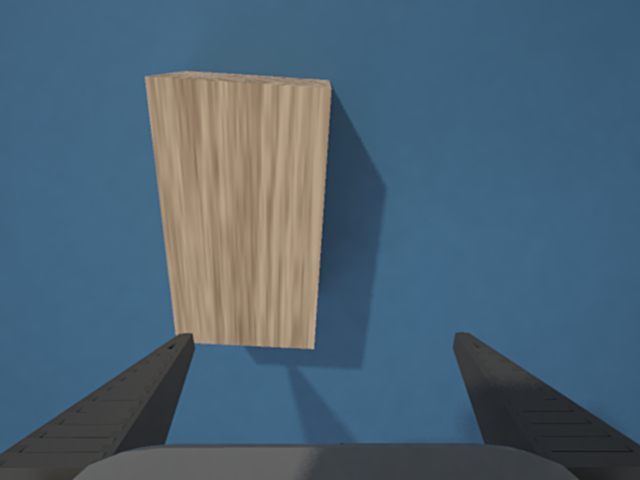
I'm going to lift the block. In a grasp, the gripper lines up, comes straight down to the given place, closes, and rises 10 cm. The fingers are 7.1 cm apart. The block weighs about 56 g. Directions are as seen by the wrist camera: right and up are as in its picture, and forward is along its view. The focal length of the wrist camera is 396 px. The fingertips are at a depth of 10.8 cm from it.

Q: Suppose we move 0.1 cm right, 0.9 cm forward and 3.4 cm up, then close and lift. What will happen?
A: A finger hits the block on the way in.
